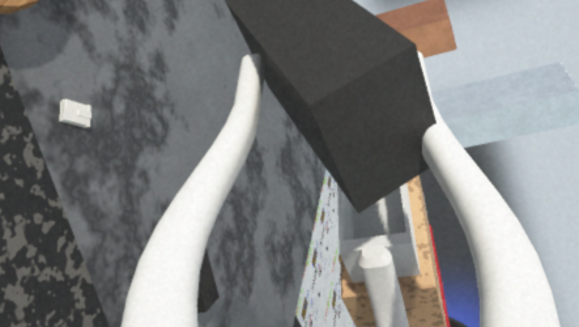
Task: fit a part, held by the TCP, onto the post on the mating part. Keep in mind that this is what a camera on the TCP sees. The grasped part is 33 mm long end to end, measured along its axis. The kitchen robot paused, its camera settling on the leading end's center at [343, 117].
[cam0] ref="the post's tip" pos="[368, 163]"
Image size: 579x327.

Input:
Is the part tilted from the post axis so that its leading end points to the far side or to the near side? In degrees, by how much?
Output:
6° to the near side
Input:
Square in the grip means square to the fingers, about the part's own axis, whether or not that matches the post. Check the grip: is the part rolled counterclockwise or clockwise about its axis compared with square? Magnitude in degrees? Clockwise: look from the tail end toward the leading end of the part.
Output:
26° counterclockwise
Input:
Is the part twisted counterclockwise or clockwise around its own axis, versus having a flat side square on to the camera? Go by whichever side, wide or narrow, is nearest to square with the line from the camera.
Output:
Counterclockwise
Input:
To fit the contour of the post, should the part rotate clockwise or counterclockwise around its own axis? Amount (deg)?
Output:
27° clockwise
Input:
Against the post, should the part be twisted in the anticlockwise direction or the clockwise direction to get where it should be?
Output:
clockwise
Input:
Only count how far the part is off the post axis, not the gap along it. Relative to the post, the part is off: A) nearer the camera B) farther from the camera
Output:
A
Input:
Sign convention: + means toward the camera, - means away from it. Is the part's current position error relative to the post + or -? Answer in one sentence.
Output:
The error is +.
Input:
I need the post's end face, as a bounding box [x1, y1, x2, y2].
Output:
[335, 94, 412, 252]
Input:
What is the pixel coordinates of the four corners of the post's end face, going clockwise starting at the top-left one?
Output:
[335, 103], [390, 94], [412, 243], [339, 252]
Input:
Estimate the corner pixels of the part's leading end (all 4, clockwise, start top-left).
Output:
[268, 88], [333, 51], [446, 158], [358, 214]
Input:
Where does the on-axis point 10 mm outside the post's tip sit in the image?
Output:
[361, 143]
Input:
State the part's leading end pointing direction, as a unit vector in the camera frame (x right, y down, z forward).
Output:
[0.31, 0.77, 0.55]
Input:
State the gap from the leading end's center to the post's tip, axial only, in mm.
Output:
28.0
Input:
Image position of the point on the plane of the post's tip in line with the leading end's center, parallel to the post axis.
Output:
[363, 177]
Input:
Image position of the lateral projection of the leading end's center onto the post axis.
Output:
[349, 103]
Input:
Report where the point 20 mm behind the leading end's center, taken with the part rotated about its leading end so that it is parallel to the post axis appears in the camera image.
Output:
[325, 64]
